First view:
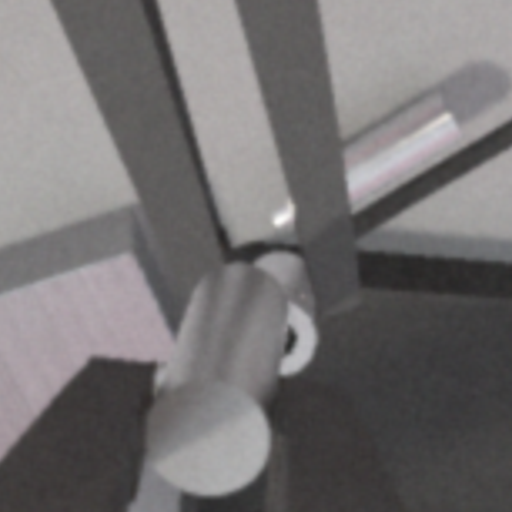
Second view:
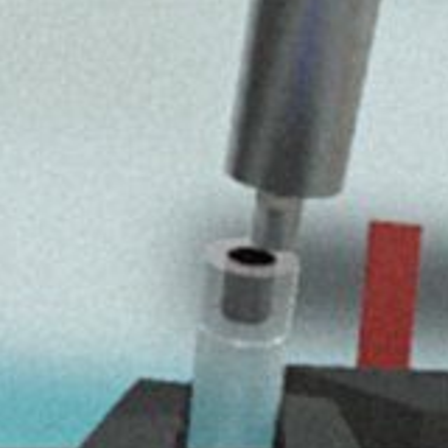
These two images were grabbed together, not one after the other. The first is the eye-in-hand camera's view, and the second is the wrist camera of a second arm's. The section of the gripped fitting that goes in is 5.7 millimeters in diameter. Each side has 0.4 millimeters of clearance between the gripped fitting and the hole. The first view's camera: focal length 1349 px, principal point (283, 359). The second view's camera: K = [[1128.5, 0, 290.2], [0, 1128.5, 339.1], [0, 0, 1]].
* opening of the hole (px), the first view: (276, 338)
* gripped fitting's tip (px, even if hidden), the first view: (244, 293)
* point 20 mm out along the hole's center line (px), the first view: (273, 378)
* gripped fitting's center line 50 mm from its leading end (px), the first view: (209, 427)
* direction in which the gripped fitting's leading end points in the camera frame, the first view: [0.05, -0.35, 0.94]
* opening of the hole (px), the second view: (251, 256)
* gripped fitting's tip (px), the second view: (271, 243)
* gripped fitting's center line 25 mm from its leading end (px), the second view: (310, 28)
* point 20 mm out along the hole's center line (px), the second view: (269, 103)
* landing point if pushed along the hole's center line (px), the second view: (265, 290)
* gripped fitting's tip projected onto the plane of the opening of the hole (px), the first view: (246, 283)
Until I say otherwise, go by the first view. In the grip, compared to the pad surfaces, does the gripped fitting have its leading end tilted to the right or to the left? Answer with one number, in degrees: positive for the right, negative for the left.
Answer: +3
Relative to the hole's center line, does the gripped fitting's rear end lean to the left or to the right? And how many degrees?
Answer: left, 2°
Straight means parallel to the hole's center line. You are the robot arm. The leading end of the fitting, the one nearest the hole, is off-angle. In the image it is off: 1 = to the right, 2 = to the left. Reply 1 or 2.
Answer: 1
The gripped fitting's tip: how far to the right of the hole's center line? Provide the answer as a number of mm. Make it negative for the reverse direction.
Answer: -4.5
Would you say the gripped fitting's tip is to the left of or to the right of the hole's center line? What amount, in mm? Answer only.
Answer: left, 4.5 mm
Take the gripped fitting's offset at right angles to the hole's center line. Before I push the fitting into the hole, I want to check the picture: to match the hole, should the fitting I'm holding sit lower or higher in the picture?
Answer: lower
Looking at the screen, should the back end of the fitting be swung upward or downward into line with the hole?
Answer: upward
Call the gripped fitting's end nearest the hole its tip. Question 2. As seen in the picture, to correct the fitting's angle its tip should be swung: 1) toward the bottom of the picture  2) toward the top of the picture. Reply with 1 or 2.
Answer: 1
